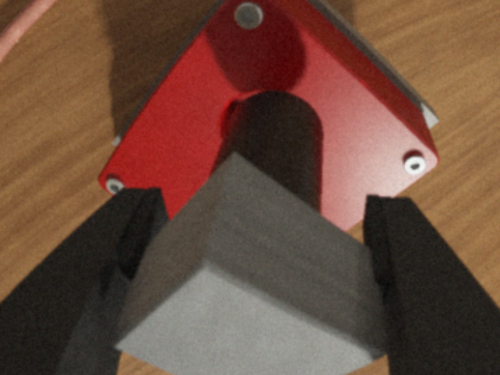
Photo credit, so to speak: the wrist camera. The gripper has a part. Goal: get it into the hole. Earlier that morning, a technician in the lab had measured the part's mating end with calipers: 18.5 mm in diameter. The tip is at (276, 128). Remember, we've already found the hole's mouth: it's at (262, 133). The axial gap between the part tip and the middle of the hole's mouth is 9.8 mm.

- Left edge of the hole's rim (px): (219, 123)
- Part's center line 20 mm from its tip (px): (263, 194)
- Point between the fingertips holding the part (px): (262, 206)
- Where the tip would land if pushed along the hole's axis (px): (281, 104)
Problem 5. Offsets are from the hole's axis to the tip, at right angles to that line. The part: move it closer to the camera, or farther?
Farther
